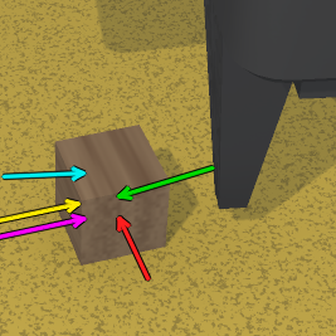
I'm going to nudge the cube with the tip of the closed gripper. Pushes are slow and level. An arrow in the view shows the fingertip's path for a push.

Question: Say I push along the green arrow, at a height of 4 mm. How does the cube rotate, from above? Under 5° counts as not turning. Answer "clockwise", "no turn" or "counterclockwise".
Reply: counterclockwise

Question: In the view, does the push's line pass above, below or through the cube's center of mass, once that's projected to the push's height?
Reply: Above it

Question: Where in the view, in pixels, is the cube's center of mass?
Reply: (110, 194)

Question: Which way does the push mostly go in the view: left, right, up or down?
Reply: left

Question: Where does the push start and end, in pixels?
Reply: From (212, 167) to (119, 196)
